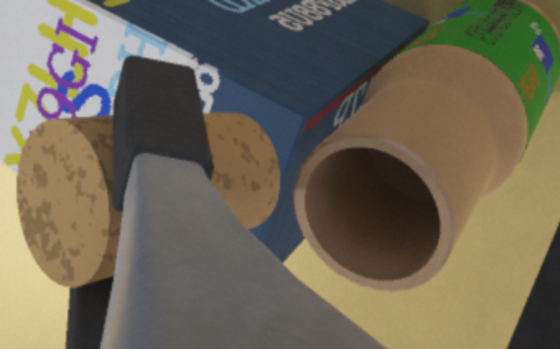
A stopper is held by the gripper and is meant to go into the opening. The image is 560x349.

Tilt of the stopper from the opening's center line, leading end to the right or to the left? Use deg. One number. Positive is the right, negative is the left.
20
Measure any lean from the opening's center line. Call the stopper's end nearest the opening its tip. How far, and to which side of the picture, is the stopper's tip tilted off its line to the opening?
20° to the right
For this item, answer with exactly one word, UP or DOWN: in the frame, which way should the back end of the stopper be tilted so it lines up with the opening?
DOWN
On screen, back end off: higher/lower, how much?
Higher, 7°
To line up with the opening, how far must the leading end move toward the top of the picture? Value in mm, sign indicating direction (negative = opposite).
-4.1
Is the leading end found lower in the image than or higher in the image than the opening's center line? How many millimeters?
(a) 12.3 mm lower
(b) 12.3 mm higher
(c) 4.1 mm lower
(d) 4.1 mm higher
d
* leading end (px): (237, 169)
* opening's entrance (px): (369, 213)
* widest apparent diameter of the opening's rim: 148 px
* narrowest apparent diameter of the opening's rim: 120 px
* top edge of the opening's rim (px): (372, 148)
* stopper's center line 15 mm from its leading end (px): (140, 187)
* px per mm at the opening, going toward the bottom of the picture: 8.2
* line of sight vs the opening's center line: 28°
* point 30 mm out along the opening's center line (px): (268, 341)
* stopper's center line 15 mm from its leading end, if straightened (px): (176, 216)
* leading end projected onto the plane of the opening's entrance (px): (254, 155)
